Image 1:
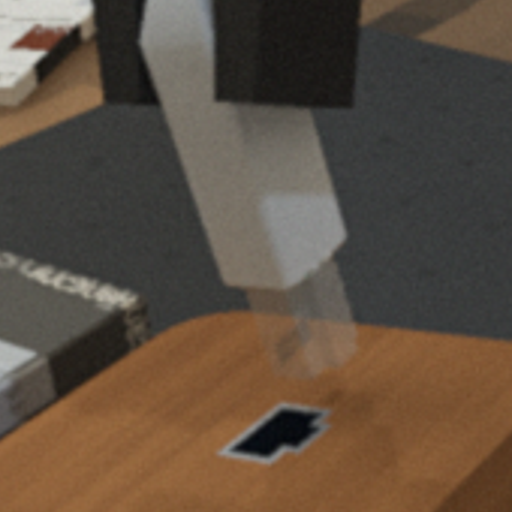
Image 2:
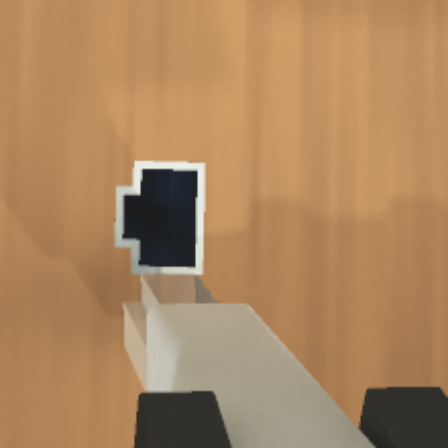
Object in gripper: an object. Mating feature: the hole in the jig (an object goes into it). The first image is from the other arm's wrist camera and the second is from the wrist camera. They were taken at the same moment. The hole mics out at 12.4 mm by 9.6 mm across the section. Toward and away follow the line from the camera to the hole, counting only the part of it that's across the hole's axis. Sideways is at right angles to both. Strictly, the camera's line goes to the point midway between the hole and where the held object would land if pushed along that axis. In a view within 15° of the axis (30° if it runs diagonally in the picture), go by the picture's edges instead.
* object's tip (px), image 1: (316,356)
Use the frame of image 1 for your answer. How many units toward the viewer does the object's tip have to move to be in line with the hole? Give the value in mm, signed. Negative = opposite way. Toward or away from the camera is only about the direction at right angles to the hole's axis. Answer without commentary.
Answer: 7
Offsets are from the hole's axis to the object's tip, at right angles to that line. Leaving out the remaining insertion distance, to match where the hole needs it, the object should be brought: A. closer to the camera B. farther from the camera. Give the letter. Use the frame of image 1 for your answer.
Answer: A
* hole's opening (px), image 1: (276,432)
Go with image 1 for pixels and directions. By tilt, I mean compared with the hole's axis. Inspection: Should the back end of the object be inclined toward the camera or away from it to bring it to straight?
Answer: The back end should be inclined 4° away from the camera.
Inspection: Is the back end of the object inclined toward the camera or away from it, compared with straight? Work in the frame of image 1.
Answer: The back end is inclined 4° toward the camera.
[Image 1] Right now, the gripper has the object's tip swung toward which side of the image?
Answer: Right
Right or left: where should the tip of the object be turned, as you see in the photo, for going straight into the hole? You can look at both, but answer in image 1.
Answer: left
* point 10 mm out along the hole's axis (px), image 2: (187,247)
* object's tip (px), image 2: (168,322)
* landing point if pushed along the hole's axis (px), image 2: (157,299)
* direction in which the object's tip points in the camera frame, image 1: [0.18, 0.81, 0.56]
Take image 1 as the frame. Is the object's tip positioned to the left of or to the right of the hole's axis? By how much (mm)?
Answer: right, 8 mm
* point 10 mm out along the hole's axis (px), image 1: (258,368)
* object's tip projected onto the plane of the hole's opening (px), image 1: (327,397)
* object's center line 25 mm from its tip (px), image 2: (229,422)
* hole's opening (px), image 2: (168,217)
